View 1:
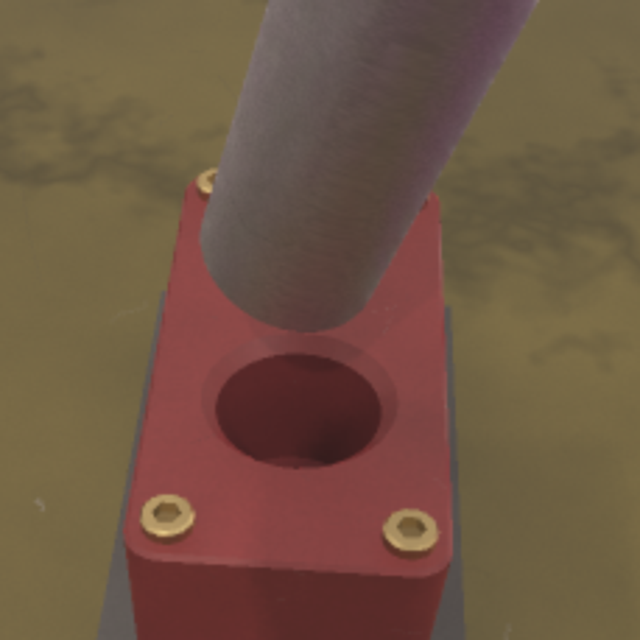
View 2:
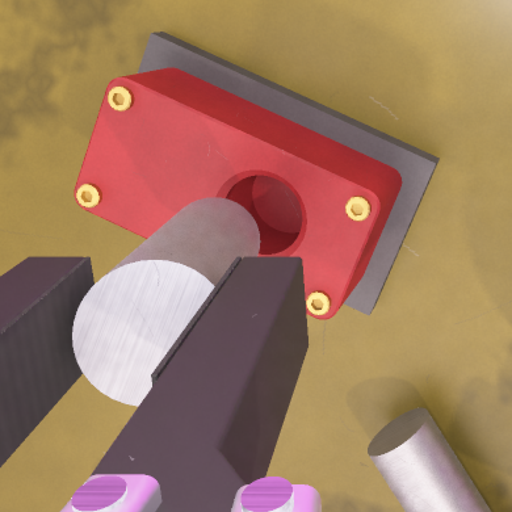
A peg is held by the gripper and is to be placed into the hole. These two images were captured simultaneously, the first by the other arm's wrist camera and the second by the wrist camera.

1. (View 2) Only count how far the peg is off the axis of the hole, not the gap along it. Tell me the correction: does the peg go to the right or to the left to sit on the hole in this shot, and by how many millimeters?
To the right, 4 millimeters

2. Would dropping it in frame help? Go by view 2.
No

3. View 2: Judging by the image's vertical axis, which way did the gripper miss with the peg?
Down

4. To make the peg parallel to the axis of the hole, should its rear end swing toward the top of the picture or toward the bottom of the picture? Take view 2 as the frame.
Down

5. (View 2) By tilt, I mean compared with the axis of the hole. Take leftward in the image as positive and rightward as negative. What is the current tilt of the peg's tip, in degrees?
19°
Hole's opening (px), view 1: (299, 397)
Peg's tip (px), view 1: (290, 252)
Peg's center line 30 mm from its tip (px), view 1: (379, 43)
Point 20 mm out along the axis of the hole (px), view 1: (307, 268)
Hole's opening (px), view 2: (259, 217)
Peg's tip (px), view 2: (213, 242)
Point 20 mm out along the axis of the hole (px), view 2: (228, 240)
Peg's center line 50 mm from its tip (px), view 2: (182, 288)
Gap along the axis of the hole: 20 mm
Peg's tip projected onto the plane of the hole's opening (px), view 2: (245, 219)
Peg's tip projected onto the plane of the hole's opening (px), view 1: (283, 379)

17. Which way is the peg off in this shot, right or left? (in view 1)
It's off to the left.
